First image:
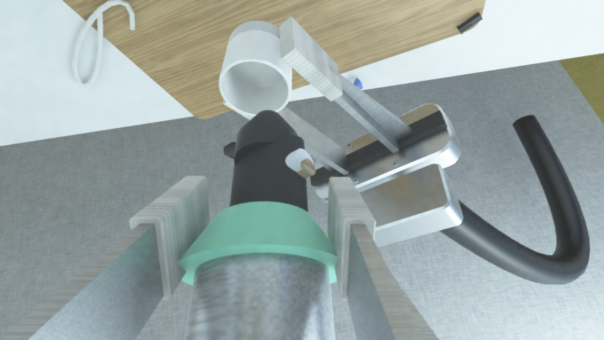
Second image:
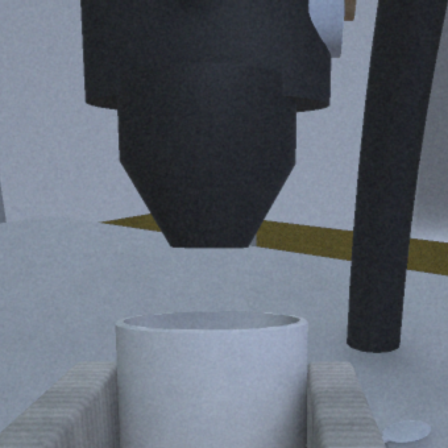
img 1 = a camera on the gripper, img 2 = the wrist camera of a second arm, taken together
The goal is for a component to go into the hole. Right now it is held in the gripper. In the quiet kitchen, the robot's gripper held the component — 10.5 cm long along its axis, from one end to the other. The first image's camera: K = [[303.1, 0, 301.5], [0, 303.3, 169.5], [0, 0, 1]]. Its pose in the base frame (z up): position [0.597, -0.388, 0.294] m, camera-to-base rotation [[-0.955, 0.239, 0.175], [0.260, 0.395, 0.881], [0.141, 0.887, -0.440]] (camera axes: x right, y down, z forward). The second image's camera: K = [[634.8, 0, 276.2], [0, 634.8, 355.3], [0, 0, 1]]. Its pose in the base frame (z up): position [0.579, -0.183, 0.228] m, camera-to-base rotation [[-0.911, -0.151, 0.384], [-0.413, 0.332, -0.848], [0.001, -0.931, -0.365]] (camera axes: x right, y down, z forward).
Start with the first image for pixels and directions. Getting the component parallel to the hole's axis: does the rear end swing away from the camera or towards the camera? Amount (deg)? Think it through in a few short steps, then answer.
If it were straight, the component would be seen about 45° from end-on
It's seen about 46° from end-on
Its rear end leans 46 - 45 = 1° away from the camera, so its leading end points towards the camera
Answer: 1 deg towards
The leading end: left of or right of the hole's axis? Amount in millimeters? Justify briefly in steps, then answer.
Leading end at [268, 119], hole at [255, 90]
Gap along the axis ≈ 13.0 mm
Pushed straight in, it lands at [270, 101]
Its miss has a component of 15.9 px right
Scale that way ≈ 2.04 px/mm
Offset = 15.9 / 2.04 = 7.8 mm
Answer: 7.8 mm right
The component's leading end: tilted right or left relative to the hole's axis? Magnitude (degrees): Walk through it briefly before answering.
Leading end at [268, 119]
50 mm back along its center line: [265, 214]
If it were straight, that would be at [260, 212]
The difference has a component of 5.3 px right
At about 2.62 px/mm, that's 5.3 / 2.62 = 2.0 mm
Its rear end leans asin(2.0 / 50) = 2° that way, so its leading end points left
Answer: 2 deg left
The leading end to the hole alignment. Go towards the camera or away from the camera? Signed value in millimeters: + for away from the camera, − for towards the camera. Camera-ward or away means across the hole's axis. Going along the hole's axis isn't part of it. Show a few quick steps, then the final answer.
The first image: leading end at [268, 119], hole at [255, 90]
The second image: leading end at [209, 247], hole at [212, 319]
Let g be the gap along the axis, d the offset away from the first image's camera, and s the offset to the right in the first image
s ≈ 7.8 mm
In the first image it looks 12.4 mm out along the axis: 0.64 g + 0.77 d - 0.03 s = 12.4
In the second image it looks 12.0 mm out along the axis: 1.0 g - 0.05 d - 0.08 s = 12.0
Solving: g = 12.9 mm, d = 5.7 mm
Answer: -5.7
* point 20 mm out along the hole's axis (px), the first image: [251, 119]
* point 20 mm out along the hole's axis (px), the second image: [211, 208]
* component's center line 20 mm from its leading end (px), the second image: [208, 120]
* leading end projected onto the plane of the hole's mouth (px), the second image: [210, 325]
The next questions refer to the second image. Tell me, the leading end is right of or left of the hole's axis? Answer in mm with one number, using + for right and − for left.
-0.4
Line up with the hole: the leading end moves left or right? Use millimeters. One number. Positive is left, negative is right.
-0.4
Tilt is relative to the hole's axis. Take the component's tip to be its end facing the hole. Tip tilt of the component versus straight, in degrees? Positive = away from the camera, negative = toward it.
+3°
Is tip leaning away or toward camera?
away
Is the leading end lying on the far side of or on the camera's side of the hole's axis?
camera's side
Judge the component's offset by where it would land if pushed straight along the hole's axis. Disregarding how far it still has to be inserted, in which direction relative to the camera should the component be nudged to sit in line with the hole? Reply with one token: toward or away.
away
